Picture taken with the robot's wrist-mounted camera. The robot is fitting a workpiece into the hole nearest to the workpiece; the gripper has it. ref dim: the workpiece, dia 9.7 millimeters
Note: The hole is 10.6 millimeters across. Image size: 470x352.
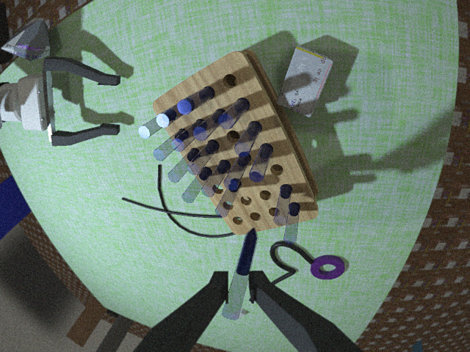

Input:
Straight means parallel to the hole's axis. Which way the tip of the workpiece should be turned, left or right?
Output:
It should be turned to the right.
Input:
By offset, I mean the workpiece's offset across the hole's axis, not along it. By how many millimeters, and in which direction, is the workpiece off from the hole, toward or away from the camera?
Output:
2.6 mm away from the camera
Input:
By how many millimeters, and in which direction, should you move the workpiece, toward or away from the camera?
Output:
2.6 mm toward the camera
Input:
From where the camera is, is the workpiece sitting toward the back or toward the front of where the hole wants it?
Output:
back
